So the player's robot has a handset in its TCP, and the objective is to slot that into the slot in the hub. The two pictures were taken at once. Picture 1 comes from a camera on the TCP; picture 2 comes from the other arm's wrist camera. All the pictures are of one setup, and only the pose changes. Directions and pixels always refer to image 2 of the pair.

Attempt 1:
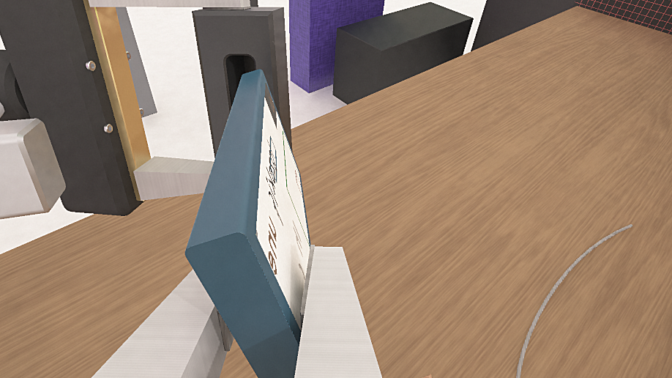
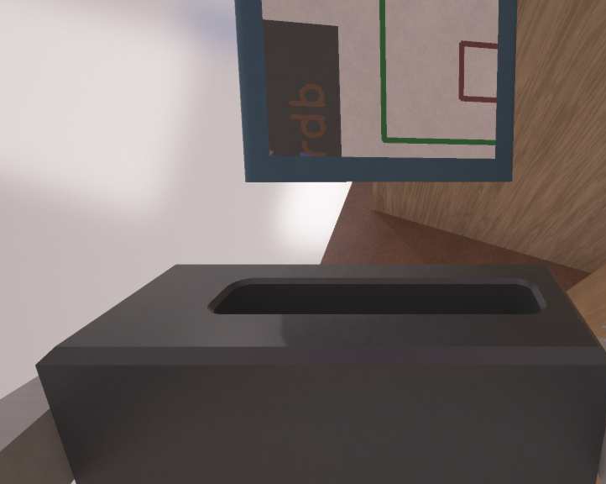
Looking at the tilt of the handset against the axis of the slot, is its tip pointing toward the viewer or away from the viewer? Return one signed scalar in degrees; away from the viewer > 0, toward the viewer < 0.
-10
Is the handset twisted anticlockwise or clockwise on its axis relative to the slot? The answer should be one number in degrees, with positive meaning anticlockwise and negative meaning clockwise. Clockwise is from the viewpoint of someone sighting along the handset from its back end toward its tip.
15
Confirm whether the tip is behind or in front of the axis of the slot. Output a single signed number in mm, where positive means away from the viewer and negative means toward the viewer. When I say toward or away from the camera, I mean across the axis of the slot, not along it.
17.4

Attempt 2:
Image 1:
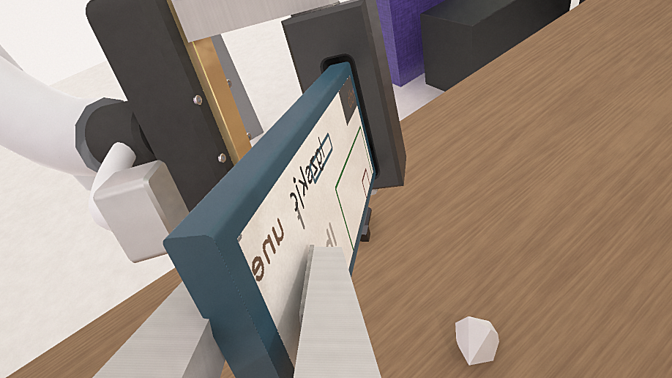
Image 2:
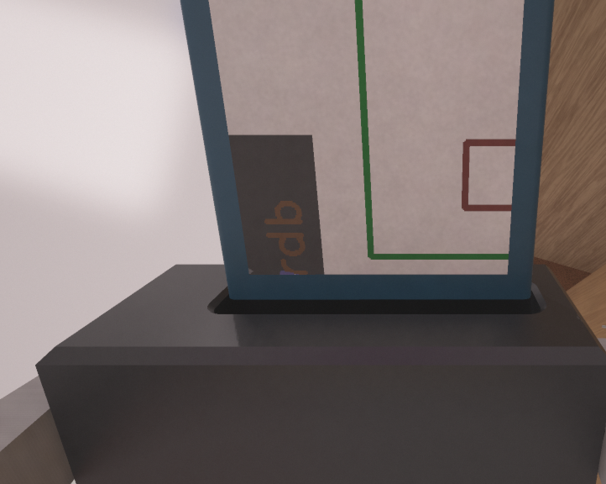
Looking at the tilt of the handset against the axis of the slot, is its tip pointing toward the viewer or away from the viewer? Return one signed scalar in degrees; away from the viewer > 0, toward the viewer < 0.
0
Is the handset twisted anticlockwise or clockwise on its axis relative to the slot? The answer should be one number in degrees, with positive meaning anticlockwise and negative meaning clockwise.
0
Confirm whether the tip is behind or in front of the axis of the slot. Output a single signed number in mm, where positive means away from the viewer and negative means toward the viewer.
0.9

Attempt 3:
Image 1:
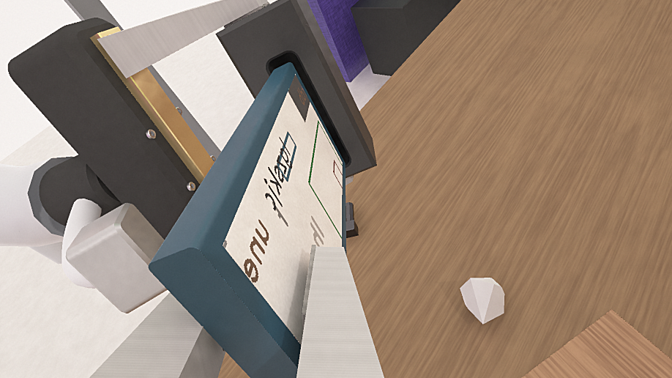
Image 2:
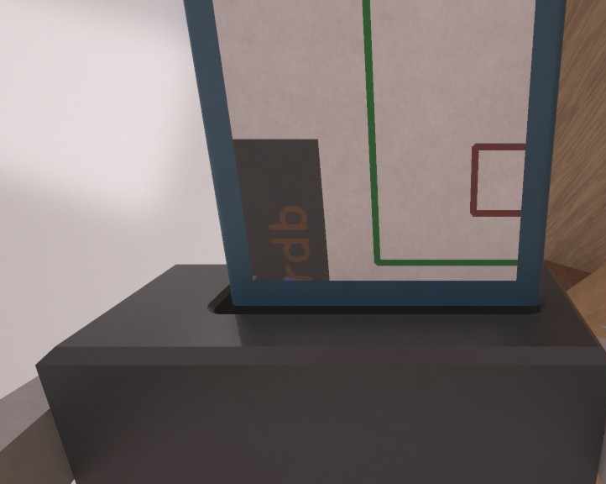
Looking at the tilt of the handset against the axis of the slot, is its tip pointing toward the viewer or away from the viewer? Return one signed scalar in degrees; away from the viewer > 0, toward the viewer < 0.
0
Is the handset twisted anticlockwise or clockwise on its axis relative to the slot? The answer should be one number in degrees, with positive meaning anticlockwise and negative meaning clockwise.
0
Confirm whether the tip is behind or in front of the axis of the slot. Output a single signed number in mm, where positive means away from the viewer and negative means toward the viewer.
-1.0
